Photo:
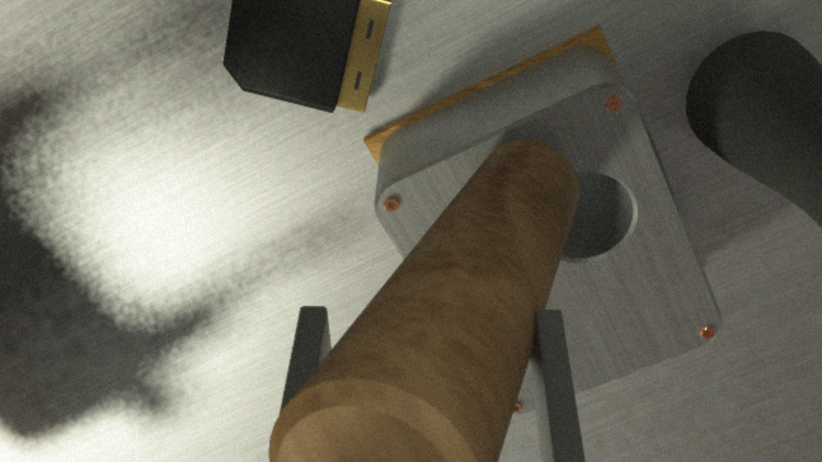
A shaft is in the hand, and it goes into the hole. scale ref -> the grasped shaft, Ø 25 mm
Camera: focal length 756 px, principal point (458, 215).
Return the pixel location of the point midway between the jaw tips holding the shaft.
(431, 328)

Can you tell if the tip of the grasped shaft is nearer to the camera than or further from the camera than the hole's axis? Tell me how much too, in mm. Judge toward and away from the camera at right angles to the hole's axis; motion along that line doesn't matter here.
15 mm nearer

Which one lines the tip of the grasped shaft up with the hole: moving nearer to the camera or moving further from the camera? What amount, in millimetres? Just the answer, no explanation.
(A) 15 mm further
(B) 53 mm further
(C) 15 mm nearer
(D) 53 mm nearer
A

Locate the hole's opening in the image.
(584, 218)

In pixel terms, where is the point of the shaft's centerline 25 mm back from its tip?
(510, 221)

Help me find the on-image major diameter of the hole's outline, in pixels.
100

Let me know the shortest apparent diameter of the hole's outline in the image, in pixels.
84

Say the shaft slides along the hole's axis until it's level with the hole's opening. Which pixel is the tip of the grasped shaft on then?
(526, 181)

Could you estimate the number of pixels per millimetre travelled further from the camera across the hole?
3.3

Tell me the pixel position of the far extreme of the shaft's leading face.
(539, 226)

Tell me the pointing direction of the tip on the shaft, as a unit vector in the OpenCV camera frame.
[0.24, -0.32, 0.91]

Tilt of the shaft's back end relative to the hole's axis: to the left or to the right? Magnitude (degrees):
12.1° left

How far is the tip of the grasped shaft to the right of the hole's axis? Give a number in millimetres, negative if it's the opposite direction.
-11

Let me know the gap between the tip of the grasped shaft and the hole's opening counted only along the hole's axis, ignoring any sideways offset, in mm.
3

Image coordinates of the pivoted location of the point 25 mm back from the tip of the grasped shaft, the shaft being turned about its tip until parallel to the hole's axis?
(542, 240)

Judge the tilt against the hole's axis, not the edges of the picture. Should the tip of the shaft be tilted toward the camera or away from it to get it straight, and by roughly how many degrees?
Toward the camera, 14.4°

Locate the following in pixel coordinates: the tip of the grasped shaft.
(528, 187)

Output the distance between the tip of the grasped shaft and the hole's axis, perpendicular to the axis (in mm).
19
